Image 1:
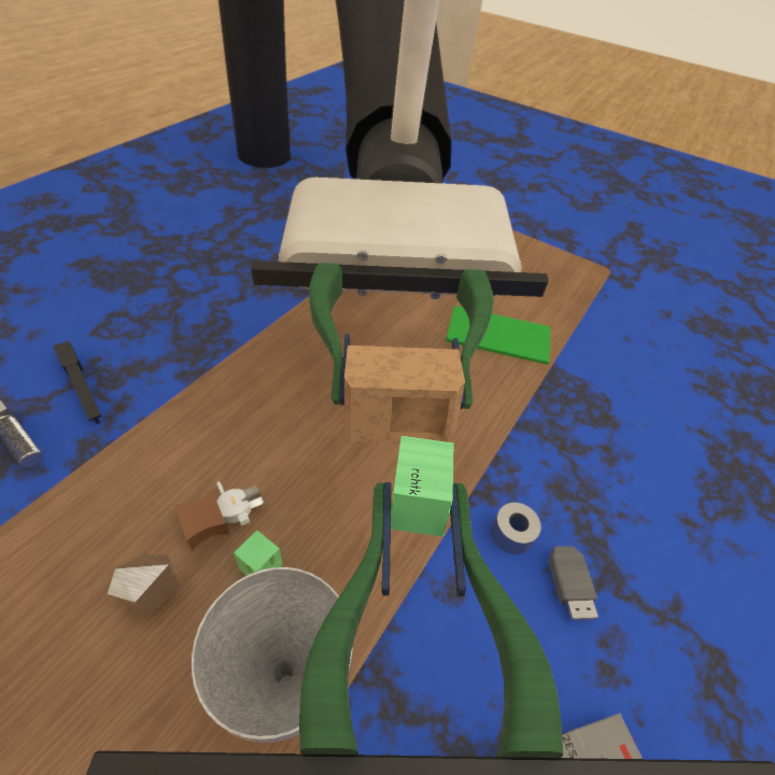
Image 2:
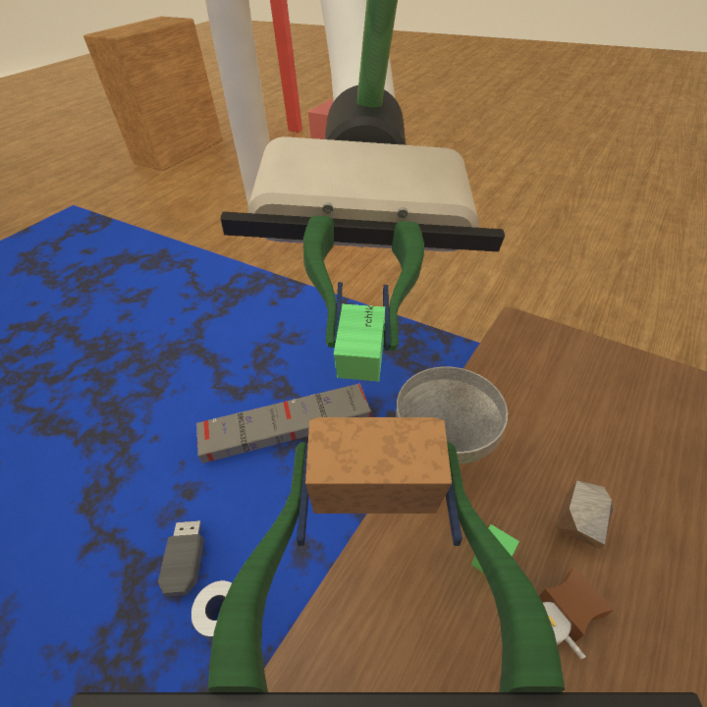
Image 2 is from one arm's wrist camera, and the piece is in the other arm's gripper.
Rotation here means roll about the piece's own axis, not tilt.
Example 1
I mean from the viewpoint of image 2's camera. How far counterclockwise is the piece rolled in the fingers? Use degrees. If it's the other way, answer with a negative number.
5

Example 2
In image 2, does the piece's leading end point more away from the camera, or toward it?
toward

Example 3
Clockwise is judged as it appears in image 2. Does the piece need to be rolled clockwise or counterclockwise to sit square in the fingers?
clockwise
